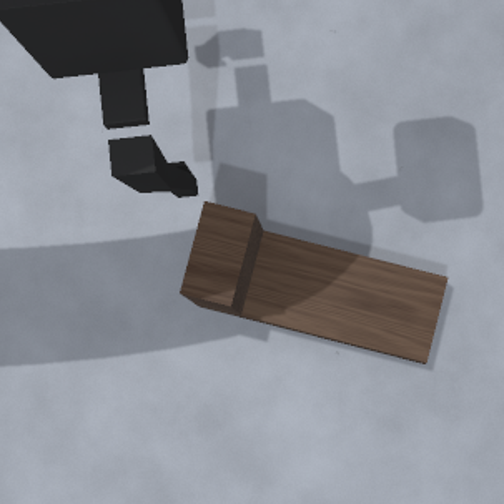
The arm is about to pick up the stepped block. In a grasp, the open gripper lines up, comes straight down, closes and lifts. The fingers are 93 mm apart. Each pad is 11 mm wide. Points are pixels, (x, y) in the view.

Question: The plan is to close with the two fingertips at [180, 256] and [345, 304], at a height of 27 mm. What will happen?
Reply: It's held firmly, and lifts cleanly.
